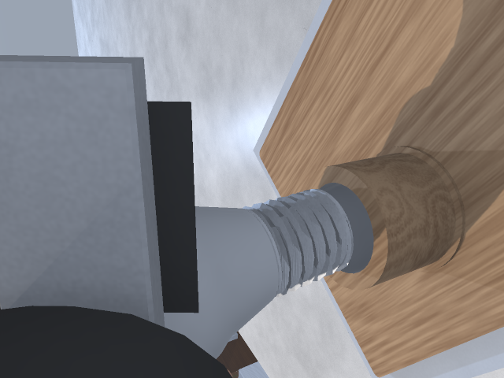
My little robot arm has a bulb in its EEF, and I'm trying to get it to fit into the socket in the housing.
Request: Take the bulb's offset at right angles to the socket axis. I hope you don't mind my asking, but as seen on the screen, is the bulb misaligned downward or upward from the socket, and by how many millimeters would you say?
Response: Upward, 0.9 mm

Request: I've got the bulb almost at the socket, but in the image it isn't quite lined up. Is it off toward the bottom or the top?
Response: top

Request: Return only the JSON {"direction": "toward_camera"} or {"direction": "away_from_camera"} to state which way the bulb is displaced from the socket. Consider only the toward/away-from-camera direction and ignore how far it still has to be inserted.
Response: {"direction": "away_from_camera"}

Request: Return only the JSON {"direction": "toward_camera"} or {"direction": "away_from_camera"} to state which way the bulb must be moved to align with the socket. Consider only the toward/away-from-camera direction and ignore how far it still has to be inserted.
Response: {"direction": "toward_camera"}

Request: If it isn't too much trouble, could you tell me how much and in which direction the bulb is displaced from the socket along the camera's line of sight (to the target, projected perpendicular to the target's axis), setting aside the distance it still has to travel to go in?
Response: 1.2 mm away from the camera

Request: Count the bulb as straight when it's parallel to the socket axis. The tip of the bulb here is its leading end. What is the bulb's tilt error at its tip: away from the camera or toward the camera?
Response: The tip is off by 2° away from the camera.

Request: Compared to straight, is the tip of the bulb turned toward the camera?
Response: No

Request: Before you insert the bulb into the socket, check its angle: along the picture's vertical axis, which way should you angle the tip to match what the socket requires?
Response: Down

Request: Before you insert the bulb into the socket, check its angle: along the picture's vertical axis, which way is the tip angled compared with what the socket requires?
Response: Up
